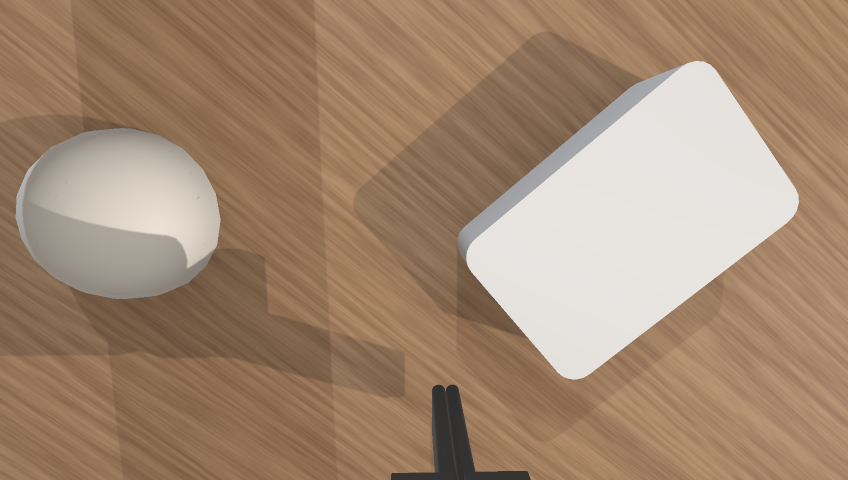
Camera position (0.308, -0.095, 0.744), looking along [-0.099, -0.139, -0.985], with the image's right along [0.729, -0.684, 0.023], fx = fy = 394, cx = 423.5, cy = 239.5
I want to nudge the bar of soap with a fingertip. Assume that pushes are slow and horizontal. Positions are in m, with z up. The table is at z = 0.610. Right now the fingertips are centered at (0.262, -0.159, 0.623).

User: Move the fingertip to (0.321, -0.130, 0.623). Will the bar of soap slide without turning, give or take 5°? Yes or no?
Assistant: No

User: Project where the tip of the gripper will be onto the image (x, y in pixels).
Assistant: (520, 225)

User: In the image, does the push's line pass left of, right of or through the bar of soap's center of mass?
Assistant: Left of it
